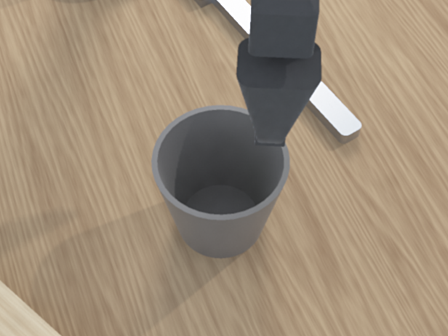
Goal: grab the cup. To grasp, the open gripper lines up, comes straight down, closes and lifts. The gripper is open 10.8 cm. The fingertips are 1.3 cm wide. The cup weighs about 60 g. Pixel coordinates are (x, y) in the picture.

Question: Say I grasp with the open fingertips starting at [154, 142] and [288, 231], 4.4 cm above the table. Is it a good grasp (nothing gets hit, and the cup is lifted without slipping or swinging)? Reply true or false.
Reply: true
